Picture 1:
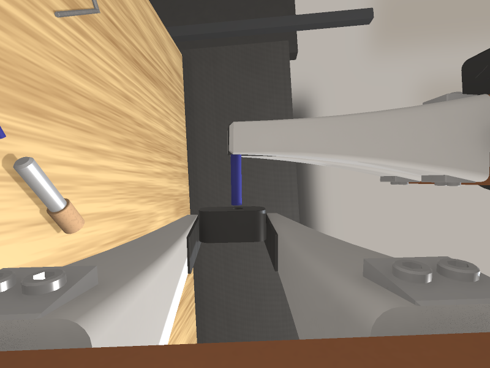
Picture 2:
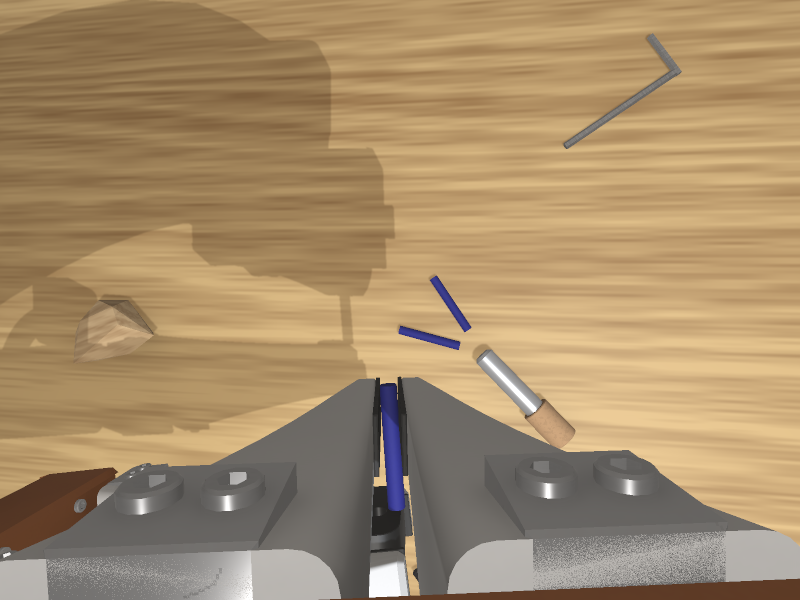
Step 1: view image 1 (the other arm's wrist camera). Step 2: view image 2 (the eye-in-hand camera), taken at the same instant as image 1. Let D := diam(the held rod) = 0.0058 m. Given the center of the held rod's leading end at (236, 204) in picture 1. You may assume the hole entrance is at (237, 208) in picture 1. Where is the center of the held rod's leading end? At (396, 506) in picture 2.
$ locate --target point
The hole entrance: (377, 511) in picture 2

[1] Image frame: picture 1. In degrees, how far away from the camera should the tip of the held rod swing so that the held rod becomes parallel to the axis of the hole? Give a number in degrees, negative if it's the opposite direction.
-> 0
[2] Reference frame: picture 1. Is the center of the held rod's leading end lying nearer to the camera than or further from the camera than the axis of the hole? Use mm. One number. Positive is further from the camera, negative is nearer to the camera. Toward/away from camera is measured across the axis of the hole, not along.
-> +6.4
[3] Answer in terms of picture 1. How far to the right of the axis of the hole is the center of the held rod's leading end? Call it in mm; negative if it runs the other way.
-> -0.4
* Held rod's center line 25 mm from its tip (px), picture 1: (235, 159)
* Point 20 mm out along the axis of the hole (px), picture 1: (236, 170)
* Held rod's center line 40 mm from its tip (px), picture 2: (388, 389)
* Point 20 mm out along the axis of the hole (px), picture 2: (373, 453)
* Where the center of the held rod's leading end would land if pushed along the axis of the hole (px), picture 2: (396, 510)
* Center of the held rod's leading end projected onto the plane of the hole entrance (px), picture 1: (236, 206)
